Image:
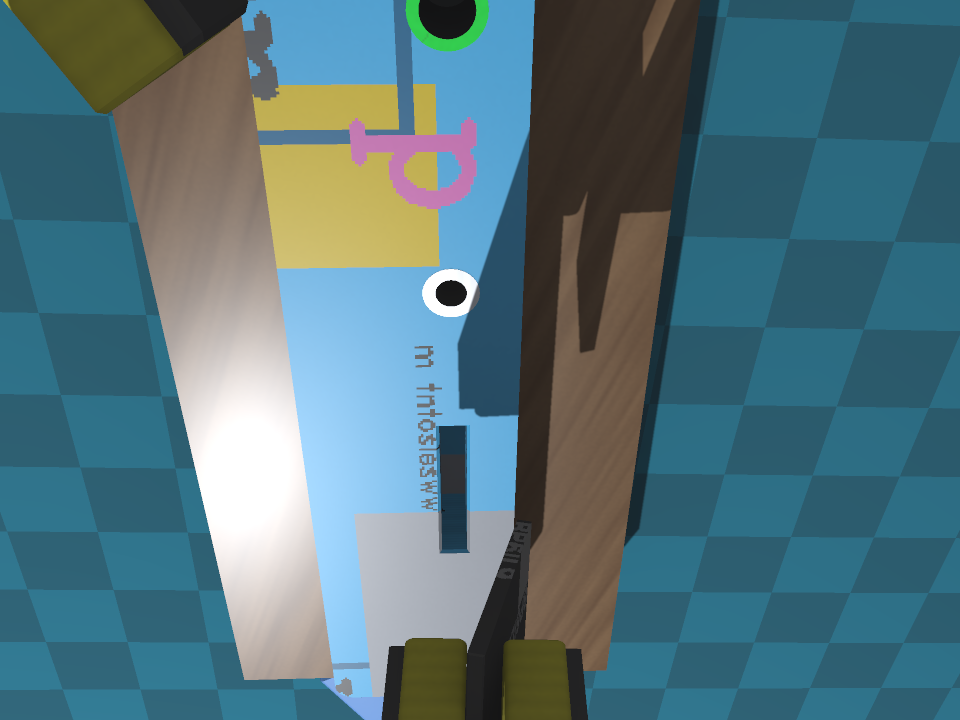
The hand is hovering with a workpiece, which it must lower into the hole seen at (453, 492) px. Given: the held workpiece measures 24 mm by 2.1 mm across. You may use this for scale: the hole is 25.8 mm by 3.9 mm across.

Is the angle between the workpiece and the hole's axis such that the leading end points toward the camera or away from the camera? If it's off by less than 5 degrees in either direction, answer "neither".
away
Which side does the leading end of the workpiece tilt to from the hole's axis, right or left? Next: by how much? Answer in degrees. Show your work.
Leading end at (520, 591)
20 mm back along its center line: (493, 675)
If it were straight, that would be at (531, 710)
The difference has a component of 36.3 px left
At about 7.64 px/mm, that's 36.3 / 7.64 = 4.8 mm
Its back end leans asin(4.8 / 20) = 14° that way, so its leading end points right
So: right, 14 degrees
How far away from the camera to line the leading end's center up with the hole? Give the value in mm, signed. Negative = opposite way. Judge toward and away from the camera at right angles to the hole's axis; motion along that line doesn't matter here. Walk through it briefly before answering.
Leading end at (520, 591), hole at (453, 492)
Gap along the axis ≈ 10.1 mm
Pushed straight in, it lands at (516, 539)
Its miss has a component of 50.2 px away from the camera
Scale that way ≈ 4.56 px/mm
Offset = 50.2 / 4.56 = 11.0 mm
So: -11.0
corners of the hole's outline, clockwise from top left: (439, 428), (466, 427), (467, 551), (442, 551)
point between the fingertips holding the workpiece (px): (484, 673)
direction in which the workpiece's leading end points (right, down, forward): [0.22, -0.33, 0.92]
